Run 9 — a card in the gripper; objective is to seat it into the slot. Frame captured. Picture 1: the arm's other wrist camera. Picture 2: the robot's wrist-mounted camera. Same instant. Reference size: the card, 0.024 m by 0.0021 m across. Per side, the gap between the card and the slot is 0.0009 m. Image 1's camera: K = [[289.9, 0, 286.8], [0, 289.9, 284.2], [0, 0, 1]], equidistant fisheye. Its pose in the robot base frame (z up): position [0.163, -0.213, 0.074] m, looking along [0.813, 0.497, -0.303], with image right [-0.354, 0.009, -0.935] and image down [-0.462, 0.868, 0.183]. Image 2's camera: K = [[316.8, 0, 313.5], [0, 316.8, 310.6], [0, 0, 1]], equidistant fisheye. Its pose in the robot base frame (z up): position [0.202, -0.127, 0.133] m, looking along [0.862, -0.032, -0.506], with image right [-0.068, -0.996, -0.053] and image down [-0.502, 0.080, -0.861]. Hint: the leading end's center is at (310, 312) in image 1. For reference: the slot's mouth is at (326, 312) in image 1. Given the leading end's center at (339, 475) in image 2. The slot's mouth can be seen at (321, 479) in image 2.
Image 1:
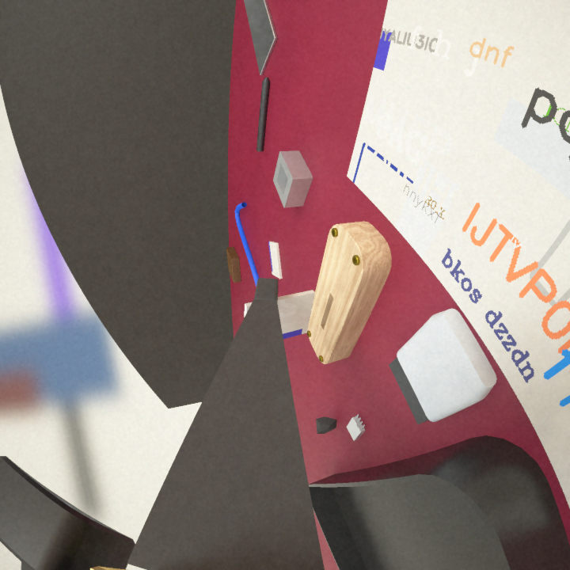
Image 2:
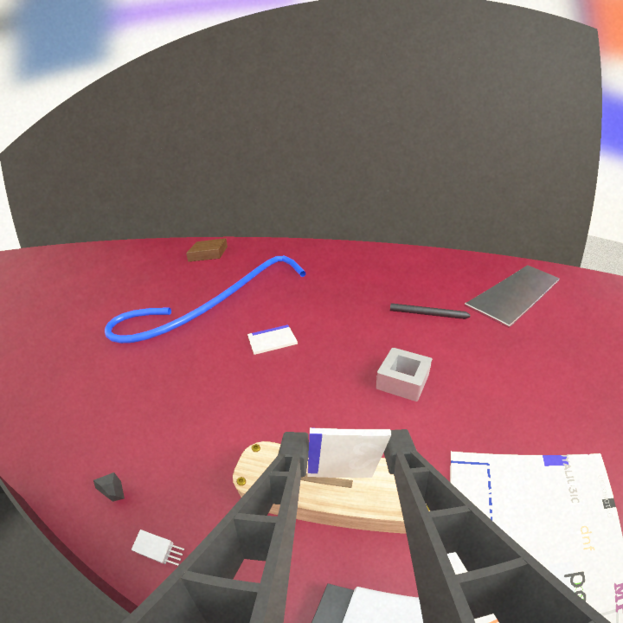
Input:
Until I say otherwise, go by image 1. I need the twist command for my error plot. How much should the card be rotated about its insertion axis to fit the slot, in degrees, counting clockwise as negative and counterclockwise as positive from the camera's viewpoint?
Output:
-11°
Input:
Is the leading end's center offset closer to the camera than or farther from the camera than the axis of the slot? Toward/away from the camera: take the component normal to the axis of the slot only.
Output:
closer
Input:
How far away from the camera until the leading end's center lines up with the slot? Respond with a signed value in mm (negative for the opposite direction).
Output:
+8.8
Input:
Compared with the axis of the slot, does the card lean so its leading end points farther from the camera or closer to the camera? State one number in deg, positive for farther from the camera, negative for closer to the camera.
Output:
+8
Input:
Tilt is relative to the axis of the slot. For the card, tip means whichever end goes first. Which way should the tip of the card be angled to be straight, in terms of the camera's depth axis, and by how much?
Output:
Toward the camera, 8°
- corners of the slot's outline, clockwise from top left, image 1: (330, 292), (333, 298), (323, 330), (320, 324)
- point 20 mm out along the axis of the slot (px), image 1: (289, 321)
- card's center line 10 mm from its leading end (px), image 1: (291, 316)
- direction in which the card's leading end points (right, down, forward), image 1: [0.89, -0.16, 0.43]
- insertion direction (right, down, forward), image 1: [0.94, -0.18, 0.30]
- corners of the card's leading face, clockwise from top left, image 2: (307, 471), (371, 473), (371, 477), (307, 476)
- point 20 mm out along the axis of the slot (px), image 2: (319, 453)
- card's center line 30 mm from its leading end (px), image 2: (350, 435)
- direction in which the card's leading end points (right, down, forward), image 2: [-0.04, 0.80, 0.60]
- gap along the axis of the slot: 12.1 mm
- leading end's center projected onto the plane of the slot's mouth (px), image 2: (339, 489)
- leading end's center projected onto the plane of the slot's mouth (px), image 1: (332, 306)
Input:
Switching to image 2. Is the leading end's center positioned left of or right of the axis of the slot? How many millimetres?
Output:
right, 7.3 mm
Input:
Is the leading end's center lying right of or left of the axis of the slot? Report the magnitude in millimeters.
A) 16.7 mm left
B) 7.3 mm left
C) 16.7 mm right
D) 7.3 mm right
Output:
D
